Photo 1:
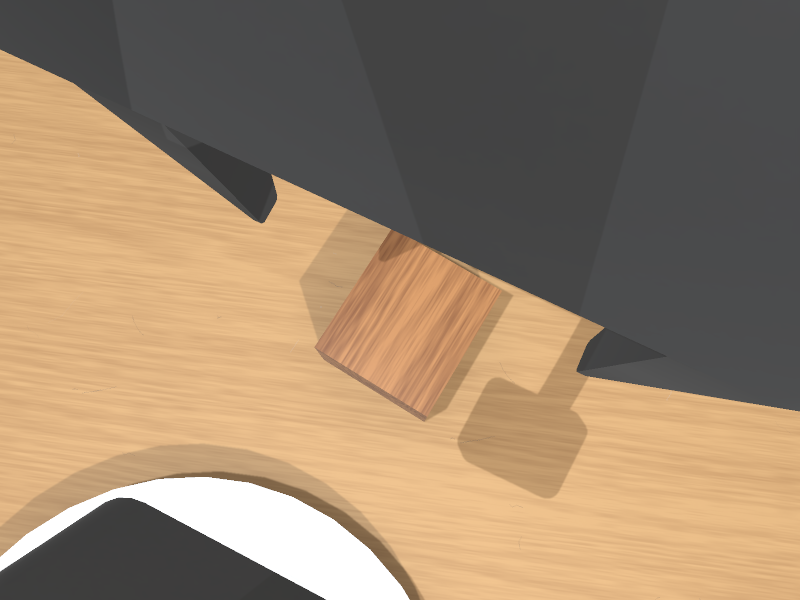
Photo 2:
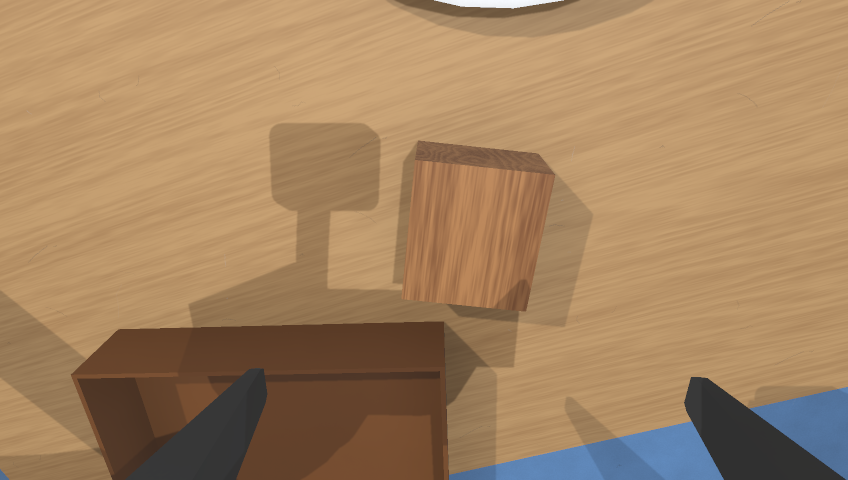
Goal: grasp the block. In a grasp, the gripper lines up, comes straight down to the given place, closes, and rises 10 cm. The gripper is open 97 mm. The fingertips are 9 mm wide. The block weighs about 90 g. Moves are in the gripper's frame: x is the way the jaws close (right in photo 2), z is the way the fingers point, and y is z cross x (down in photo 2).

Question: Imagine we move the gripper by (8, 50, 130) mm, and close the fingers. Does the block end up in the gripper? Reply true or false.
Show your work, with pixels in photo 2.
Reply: Open fingertips: (372, 294) and (563, 297)
Their height above the table: 19 mm
Way in: clear.
The fingers overlap it by 19 mm from their tips.
They meet a corner or a slope.
That's too steep for friction to hold.
Answer: false
